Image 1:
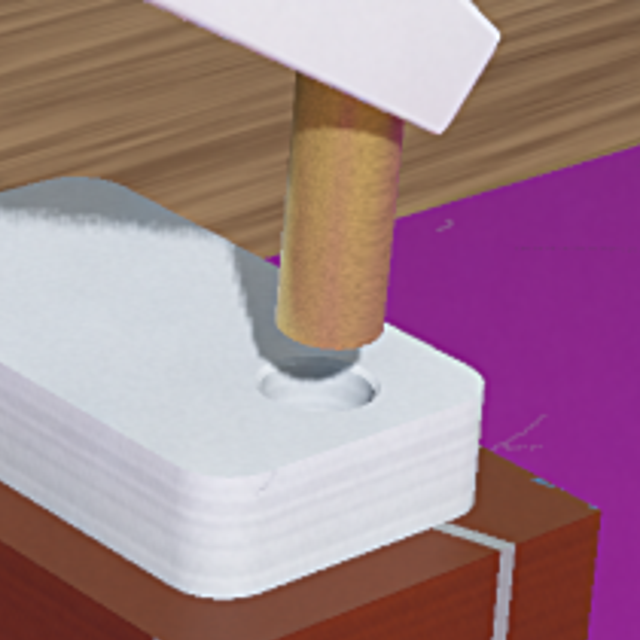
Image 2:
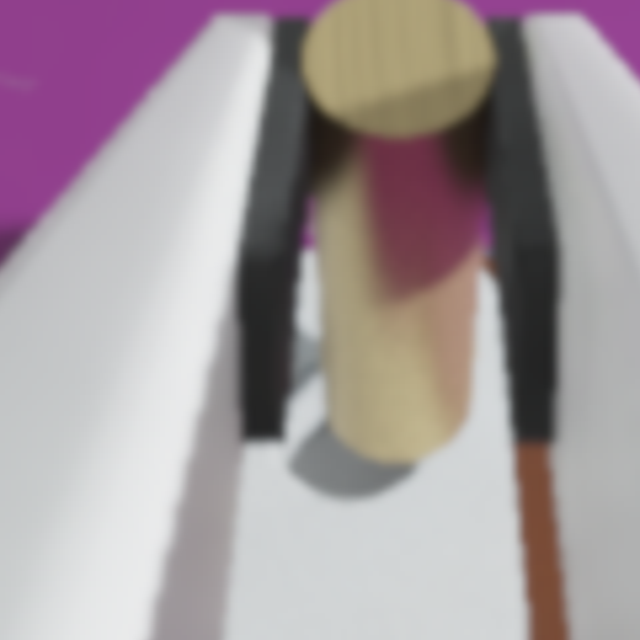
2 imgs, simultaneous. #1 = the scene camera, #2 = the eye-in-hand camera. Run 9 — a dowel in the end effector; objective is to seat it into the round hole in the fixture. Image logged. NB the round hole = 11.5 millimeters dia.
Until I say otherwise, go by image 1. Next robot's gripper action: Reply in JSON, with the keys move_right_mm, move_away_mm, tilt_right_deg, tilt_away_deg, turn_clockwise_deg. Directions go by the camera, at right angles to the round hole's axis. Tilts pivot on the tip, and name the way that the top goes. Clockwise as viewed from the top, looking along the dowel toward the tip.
{"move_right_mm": -0.8, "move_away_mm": 4.6, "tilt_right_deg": -2, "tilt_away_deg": 3, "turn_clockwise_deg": 0}
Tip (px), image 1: (329, 323)
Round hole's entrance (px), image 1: (317, 383)
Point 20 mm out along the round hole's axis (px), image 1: (328, 197)
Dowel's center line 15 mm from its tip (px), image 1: (342, 184)
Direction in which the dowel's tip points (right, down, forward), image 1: [-0.13, 0.82, 0.56]
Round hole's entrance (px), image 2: (350, 426)
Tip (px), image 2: (398, 394)
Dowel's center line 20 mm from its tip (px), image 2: (398, 243)
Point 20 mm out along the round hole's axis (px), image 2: (328, 284)
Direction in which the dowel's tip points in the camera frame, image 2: [0.00, 0.57, 0.82]
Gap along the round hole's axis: 8.8 mm
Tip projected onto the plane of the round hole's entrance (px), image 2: (405, 452)
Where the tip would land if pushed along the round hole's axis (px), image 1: (324, 404)

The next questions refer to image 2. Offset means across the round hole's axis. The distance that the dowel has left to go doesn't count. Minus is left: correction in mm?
-3.7 mm
